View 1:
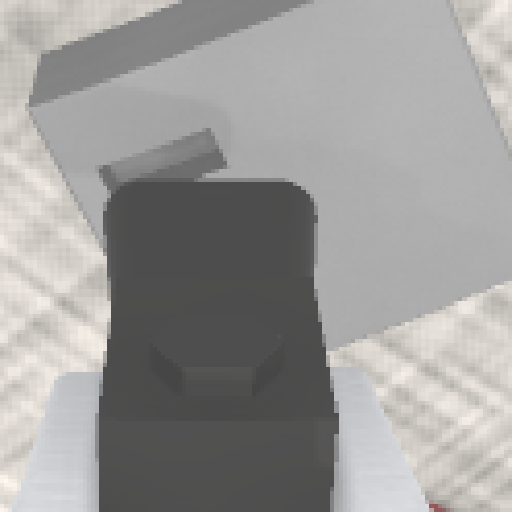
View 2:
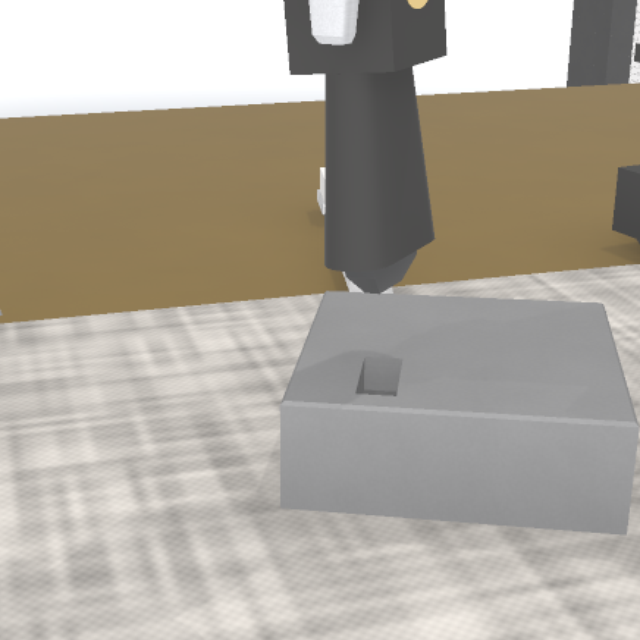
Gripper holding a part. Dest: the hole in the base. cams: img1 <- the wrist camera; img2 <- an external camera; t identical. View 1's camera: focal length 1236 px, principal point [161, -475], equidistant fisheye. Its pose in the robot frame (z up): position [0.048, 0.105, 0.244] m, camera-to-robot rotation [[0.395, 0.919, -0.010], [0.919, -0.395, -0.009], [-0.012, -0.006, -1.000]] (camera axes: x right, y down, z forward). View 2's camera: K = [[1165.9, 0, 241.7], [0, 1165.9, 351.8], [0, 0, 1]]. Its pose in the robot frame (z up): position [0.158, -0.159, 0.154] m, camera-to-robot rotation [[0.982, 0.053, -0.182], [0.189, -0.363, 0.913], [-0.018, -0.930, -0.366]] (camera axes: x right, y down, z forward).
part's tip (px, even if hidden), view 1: [209, 200]
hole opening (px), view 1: [162, 167]
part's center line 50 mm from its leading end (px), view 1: [213, 379]
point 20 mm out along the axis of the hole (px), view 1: [161, 231]
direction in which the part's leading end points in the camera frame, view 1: [0.03, 0.10, 1.00]
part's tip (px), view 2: [383, 286]
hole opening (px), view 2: [379, 375]
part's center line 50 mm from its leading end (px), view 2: [367, 36]
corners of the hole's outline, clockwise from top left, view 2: [364, 356], [402, 358], [396, 396], [355, 393]
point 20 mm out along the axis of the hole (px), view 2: [382, 282]
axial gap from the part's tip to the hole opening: 16.5 mm
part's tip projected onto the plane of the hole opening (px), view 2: [381, 361]
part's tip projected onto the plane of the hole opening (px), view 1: [207, 149]

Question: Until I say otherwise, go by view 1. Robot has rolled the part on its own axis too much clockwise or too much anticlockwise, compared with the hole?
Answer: clockwise

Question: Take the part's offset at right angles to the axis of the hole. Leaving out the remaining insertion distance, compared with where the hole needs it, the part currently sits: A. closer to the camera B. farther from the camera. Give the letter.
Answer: A

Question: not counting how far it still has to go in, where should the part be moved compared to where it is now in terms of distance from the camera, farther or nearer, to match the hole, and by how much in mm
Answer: farther, 3.4 mm

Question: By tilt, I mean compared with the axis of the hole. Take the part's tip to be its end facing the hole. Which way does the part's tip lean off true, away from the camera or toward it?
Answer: Away

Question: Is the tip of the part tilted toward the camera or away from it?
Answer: away
